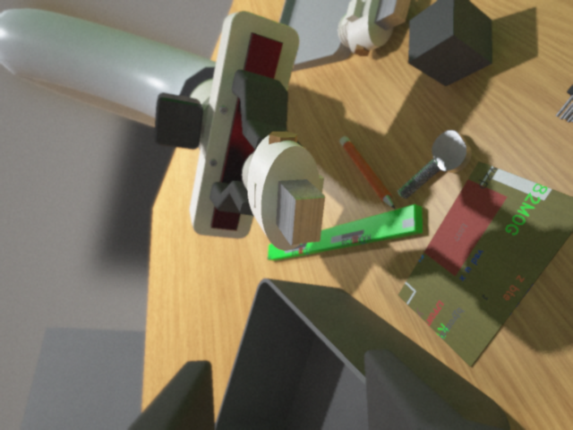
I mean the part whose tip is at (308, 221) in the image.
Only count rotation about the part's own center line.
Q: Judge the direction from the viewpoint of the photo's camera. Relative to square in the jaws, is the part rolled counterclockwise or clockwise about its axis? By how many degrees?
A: counterclockwise, 12.5°
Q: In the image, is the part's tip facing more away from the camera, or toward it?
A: toward
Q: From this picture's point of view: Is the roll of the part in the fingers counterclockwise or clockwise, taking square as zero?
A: counterclockwise
